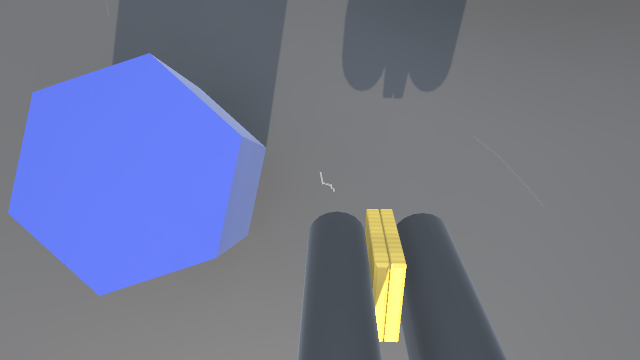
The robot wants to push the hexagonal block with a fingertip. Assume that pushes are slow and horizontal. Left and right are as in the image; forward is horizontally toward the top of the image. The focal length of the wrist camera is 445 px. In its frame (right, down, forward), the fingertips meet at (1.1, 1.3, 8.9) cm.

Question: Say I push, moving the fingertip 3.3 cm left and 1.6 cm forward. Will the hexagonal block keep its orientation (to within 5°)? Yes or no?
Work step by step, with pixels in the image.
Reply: The push goes from (376, 243) to (213, 161).
In the image, it goes mostly left.
The center of mass is at (157, 175). Projected to the push's height, it's at (139, 175).
The push's line passes above the center of mass.
Pushing left, above the center of mass, turns it counterclockwise.
Answer: No

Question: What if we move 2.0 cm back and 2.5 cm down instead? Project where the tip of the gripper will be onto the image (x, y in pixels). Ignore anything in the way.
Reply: (365, 306)

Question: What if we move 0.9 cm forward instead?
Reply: (376, 197)
